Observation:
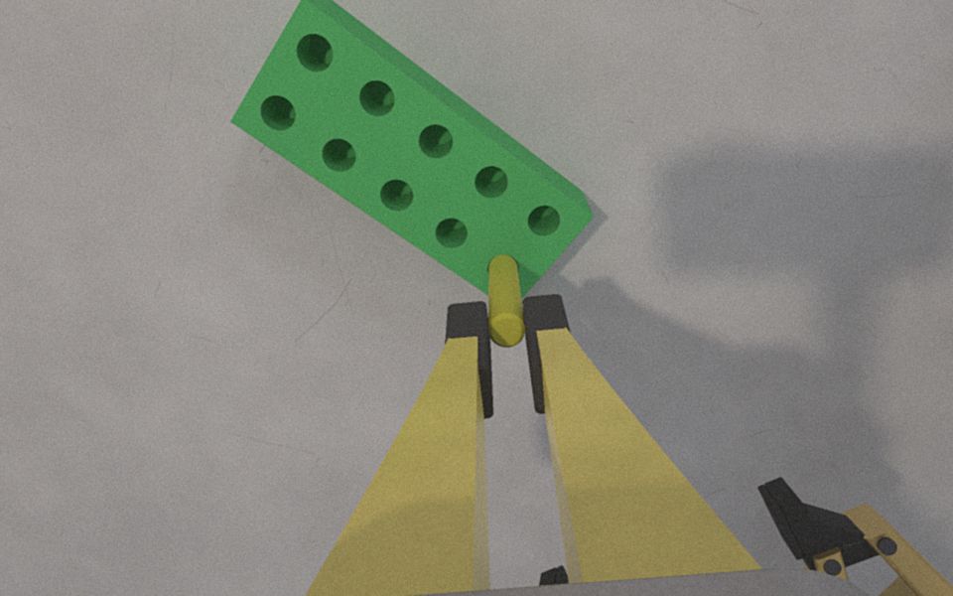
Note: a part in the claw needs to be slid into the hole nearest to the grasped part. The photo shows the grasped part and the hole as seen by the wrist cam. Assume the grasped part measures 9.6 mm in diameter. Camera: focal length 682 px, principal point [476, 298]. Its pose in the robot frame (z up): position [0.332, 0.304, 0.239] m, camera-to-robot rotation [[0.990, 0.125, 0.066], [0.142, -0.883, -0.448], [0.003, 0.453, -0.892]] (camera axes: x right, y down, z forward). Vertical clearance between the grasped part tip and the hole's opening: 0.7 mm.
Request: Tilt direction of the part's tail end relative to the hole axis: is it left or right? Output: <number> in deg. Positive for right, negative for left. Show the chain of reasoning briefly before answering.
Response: Tip at [503, 267]
50 mm back along its center line: [506, 319]
If it were straight, that would be at [509, 343]
The difference has a component of 1.6 px left
At about 3.69 px/mm, that's 1.6 / 3.69 = 0.4 mm
Its tail end leans asin(0.4 / 50) = 0° that way
=> 0
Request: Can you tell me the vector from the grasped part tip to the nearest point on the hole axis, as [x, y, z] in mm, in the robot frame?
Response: [0.2, -0.9, 0.0]
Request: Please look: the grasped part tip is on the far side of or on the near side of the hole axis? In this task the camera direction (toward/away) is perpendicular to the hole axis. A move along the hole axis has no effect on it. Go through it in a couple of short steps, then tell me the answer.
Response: Tip at [503, 267], hole at [503, 269]
Gap along the axis ≈ 0.7 mm
Pushed straight in, it lands at [502, 266]
Its miss has a component of 2.4 px to the near side
Scale that way ≈ 2.68 px/mm
Offset = 2.4 / 2.68 = 0.9 mm
=> Near side
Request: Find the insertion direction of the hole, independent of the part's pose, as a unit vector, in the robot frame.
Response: [0.00, 0.00, -1.00]
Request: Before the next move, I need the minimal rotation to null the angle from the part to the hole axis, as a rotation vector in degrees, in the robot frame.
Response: [8, 2, 0]
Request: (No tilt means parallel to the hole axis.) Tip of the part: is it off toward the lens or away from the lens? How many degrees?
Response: Away from the lens, 8°
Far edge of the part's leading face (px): [503, 278]
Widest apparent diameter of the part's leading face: 23 px
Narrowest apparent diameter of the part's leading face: 22 px
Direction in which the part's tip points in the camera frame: [0.02, -0.32, 0.95]
